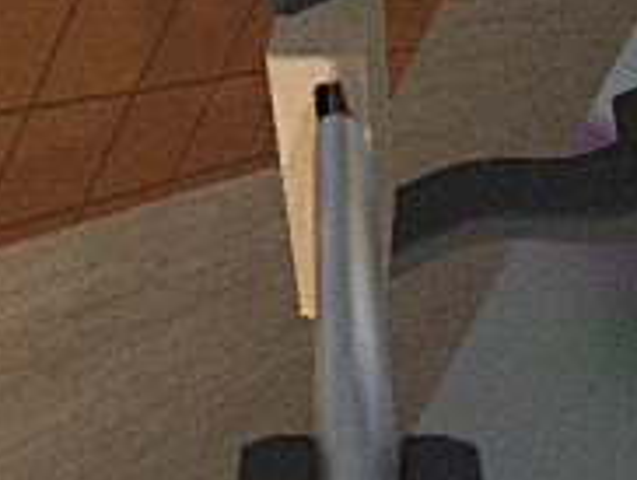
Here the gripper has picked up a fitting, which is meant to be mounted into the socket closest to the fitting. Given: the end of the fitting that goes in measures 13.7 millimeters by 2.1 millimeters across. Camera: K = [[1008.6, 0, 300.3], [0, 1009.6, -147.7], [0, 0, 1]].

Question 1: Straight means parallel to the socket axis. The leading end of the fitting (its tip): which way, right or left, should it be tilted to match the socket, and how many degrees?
Right, 8°

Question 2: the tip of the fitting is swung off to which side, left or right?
left

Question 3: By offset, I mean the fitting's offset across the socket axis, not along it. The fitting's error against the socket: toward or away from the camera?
Toward

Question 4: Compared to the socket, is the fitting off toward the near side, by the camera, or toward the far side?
Toward the near side, 2.2 mm.

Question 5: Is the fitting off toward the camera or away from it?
toward

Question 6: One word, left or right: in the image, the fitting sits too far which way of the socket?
right

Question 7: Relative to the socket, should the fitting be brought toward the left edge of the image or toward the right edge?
It should be brought toward the left edge.

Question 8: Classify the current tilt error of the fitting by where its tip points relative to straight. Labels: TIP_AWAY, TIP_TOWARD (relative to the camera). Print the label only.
TIP_AWAY

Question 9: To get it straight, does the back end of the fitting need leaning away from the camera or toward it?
Away from the camera
